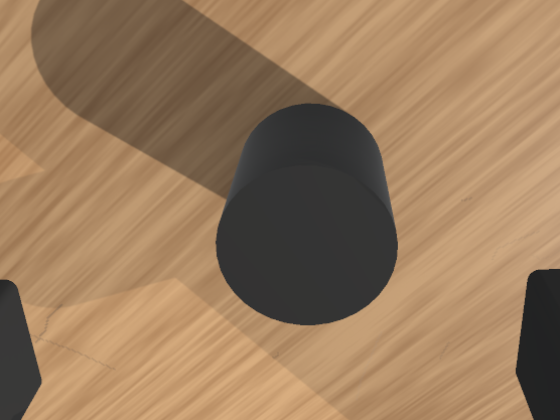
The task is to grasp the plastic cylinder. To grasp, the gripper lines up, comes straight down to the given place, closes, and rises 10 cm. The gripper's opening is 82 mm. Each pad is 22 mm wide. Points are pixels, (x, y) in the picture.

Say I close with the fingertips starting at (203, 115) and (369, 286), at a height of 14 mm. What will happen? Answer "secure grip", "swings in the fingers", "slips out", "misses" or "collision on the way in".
secure grip
